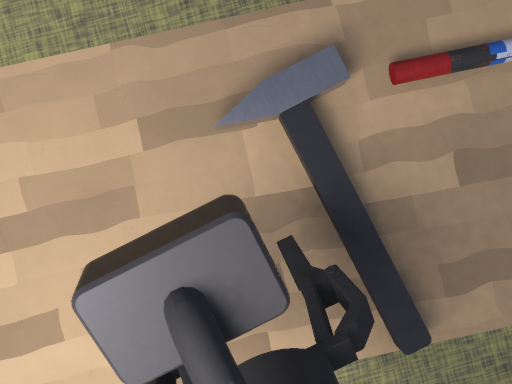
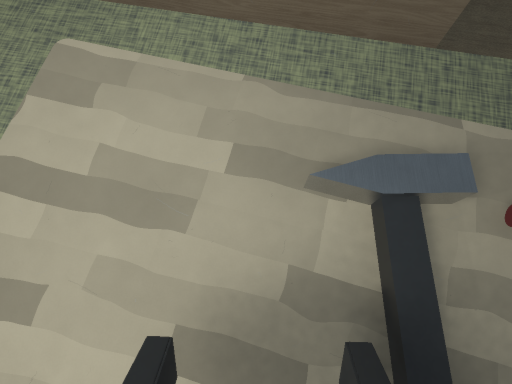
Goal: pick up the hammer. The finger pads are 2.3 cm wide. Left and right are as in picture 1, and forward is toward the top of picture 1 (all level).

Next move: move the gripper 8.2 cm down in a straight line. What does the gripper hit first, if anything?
The table
